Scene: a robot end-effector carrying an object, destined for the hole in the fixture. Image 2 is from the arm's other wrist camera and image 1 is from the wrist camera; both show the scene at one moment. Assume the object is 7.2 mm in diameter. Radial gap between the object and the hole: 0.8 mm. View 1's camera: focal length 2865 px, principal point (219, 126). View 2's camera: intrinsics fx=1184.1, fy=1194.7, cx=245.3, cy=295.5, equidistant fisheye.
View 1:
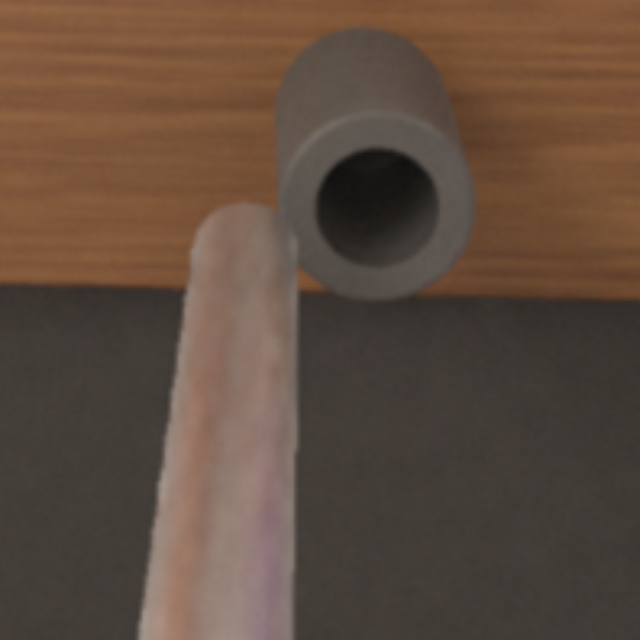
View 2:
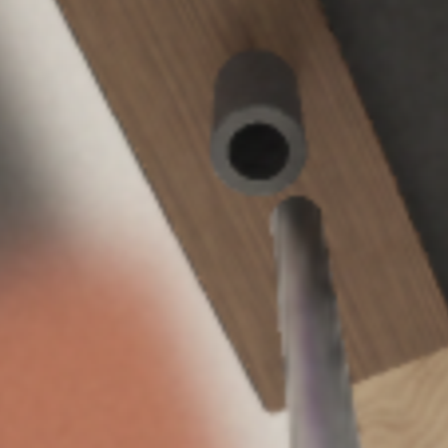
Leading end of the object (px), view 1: (245, 252)
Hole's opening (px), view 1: (377, 207)
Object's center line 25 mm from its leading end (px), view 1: (236, 370)
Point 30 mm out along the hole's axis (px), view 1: (398, 338)
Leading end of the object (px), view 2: (297, 219)
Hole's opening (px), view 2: (258, 151)
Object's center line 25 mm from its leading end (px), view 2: (308, 305)
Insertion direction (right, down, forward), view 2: [0.00, -0.46, 0.89]
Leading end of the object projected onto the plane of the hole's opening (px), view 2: (295, 202)
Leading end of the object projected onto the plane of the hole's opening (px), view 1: (245, 228)

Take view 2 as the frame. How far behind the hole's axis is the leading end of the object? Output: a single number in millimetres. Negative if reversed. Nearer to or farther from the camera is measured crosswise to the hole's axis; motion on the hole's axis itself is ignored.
8.1

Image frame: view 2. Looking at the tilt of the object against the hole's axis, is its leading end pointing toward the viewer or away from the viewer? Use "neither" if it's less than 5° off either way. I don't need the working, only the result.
neither

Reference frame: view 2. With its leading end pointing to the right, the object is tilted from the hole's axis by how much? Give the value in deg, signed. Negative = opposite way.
-1

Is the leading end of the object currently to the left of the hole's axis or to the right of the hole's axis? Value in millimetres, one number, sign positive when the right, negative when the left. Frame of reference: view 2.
4.8

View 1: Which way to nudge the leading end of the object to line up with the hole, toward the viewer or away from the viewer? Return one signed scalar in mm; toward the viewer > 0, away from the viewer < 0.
0.8

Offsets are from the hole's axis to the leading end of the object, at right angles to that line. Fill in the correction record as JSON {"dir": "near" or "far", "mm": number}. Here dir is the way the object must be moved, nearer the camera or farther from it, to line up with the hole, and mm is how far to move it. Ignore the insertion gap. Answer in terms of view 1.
{"dir": "near", "mm": 0.8}
